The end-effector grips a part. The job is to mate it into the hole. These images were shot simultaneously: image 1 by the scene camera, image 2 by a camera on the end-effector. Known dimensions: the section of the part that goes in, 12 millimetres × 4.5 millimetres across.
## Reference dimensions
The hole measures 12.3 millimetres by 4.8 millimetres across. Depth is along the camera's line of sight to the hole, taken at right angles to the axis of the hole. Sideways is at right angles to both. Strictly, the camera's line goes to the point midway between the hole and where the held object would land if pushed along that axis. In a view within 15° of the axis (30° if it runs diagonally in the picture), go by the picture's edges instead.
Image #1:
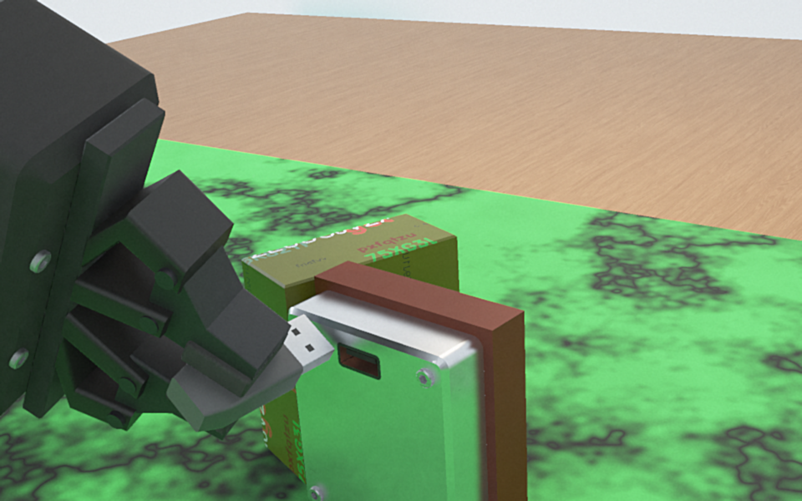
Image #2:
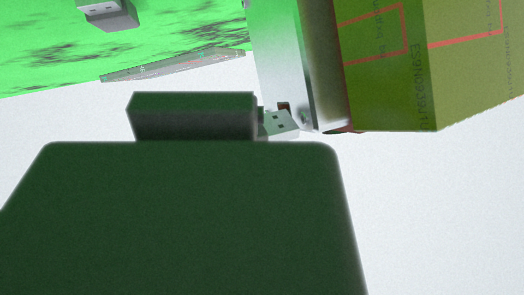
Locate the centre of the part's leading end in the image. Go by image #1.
[316, 336]

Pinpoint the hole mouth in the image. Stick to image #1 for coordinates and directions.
[358, 361]

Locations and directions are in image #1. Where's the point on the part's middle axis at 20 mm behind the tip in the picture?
[254, 369]

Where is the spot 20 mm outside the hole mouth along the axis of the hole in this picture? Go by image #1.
[297, 395]

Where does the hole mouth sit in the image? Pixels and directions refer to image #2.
[284, 110]

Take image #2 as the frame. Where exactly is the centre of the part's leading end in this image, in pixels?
[292, 122]

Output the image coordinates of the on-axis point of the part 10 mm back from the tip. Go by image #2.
[266, 129]

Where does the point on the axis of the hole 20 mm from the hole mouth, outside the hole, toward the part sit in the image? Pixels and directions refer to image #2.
[234, 121]

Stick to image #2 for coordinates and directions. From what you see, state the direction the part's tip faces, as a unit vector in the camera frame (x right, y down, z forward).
[0.93, -0.24, 0.26]

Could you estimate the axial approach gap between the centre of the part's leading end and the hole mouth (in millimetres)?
2.0 mm

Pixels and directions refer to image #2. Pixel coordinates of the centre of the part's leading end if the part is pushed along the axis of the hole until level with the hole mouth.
[297, 121]

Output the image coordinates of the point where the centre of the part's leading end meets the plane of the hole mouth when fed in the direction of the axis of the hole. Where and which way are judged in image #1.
[322, 333]

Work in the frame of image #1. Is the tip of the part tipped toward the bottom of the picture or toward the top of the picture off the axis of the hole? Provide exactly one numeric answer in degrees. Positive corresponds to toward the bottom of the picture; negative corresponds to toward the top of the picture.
0

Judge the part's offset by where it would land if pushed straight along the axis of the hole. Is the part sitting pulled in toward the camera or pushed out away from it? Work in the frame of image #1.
Pushed out away from the camera, 7.3 mm.

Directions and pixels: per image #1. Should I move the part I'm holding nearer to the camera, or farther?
I should move it nearer.

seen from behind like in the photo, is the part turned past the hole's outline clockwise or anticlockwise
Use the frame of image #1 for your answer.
clockwise

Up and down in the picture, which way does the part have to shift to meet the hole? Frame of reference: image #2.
Up

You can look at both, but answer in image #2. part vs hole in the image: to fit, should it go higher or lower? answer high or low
high
